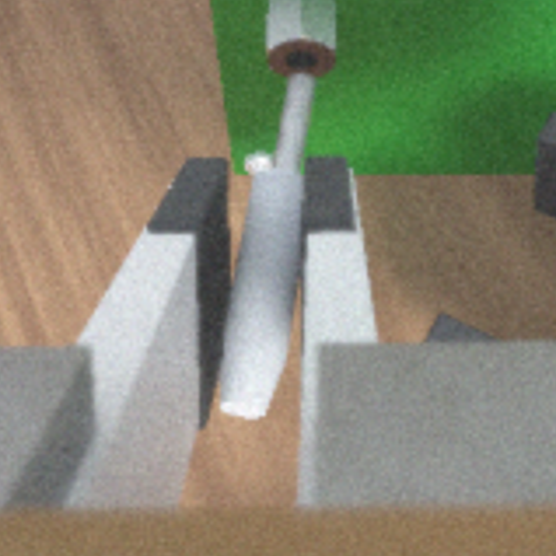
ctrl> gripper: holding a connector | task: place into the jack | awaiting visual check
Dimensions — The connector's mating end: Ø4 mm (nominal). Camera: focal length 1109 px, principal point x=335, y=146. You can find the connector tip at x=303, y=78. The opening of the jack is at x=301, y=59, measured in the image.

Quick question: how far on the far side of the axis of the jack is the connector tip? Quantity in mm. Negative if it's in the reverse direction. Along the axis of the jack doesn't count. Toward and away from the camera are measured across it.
+3.0
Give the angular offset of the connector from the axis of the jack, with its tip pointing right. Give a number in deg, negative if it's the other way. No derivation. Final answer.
+8
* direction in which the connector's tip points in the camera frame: [0.13, -0.84, 0.52]
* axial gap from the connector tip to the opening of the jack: 1.2 mm
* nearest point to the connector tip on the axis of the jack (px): x=301, y=66
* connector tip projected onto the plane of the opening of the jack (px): x=303, y=71
